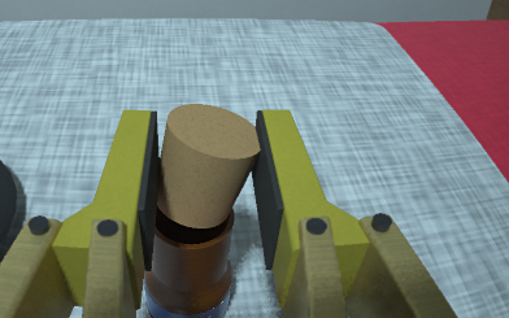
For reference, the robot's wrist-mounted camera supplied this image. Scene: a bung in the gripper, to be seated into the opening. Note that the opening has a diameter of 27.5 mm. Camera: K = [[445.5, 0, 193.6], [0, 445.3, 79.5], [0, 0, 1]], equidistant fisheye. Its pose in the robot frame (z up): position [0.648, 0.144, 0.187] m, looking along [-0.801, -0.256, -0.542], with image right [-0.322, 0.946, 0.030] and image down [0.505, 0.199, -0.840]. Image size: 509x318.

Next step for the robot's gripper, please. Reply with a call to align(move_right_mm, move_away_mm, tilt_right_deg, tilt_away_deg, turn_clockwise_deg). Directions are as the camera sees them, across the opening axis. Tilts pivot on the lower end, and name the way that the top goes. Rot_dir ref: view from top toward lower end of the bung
align(-0.4, 6.8, -12, -9, 0)

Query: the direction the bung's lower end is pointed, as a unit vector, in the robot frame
[0.20, -0.16, -0.97]

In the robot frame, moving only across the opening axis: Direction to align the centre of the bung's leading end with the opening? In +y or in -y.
-y

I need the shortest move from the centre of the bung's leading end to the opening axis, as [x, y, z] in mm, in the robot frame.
[-6.4, -2.4, 0.0]

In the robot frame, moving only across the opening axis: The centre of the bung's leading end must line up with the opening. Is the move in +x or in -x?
-x
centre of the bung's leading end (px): [192, 201]
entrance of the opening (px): [190, 213]
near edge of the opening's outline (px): [189, 244]
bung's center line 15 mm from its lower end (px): [204, 165]
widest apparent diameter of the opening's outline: 77 px
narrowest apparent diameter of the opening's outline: 58 px
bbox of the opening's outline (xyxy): [151, 185, 229, 244]
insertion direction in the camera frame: [-0.03, 0.84, 0.54]
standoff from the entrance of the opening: 14.0 mm
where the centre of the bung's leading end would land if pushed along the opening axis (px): [191, 228]
